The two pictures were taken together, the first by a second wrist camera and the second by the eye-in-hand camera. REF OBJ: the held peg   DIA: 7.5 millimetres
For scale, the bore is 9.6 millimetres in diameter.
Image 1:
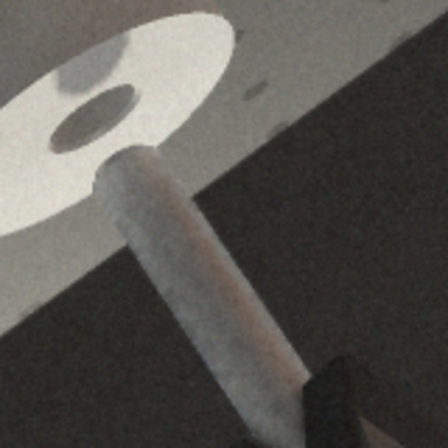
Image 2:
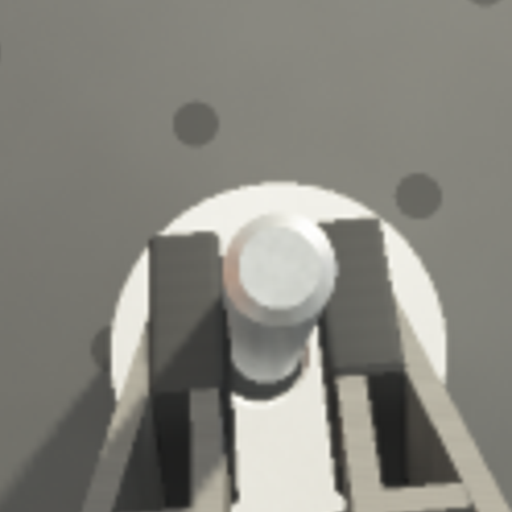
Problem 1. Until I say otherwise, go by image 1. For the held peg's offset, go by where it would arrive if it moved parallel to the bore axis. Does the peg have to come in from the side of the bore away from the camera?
Yes
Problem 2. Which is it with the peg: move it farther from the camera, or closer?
Move it closer to the camera, 0.7 mm.
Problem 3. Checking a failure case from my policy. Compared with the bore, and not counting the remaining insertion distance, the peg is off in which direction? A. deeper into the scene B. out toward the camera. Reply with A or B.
A
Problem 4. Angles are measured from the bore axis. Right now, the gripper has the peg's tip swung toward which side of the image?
Right
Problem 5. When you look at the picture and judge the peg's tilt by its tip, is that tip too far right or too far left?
The tip is too far right.
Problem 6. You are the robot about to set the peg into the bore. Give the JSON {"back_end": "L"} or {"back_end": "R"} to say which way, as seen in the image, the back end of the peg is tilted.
{"back_end": "L"}
